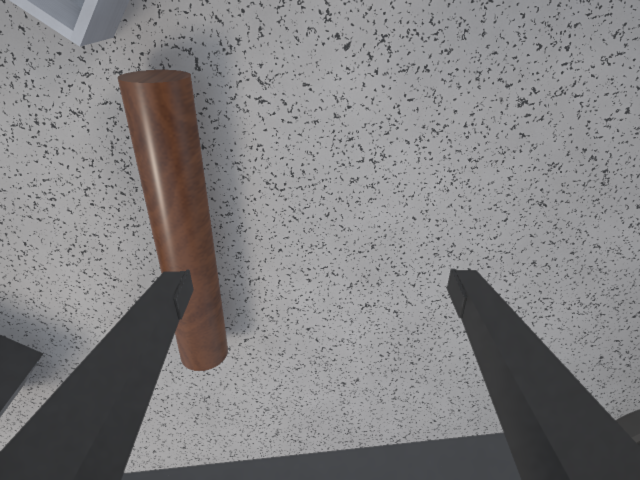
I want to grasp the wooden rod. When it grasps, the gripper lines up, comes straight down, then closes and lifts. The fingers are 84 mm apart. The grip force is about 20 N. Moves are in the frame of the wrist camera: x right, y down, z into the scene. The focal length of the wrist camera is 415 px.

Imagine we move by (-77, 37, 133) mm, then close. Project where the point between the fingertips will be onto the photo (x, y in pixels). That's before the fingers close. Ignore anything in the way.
(201, 316)

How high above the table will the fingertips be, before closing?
10 mm

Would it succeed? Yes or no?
Yes
